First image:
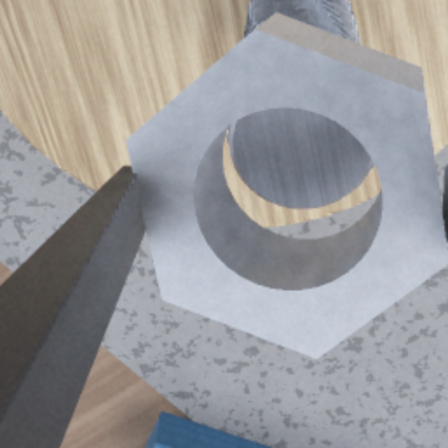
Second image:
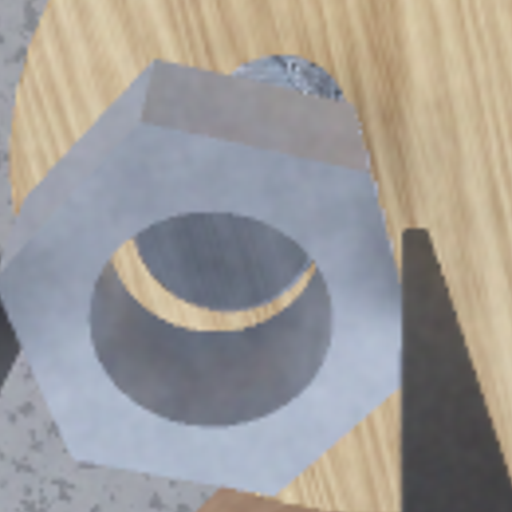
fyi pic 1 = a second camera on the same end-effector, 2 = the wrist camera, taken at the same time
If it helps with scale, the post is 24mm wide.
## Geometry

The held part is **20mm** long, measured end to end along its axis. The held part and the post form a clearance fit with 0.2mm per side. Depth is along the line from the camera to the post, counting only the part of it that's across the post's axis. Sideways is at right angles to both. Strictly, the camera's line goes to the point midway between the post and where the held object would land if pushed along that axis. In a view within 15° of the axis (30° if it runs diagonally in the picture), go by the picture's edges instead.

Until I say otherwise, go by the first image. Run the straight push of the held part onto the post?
Not yet. Swing the held part's rear end 6° to the right and 10° away from the viewer, pivoting on its leading end. Then slide it straight on.
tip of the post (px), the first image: [302, 145]
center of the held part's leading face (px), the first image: [303, 161]
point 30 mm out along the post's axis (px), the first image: [304, 241]
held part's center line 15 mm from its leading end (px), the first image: [292, 189]
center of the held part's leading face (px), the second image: [214, 237]
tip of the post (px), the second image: [223, 222]
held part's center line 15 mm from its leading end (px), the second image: [212, 299]
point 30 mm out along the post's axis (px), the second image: [178, 302]
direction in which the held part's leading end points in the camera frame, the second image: [-0.14, -0.50, 0.85]
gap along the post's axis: 6.2 mm
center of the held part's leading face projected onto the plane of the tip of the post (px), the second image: [222, 223]
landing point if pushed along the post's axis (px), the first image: [303, 144]
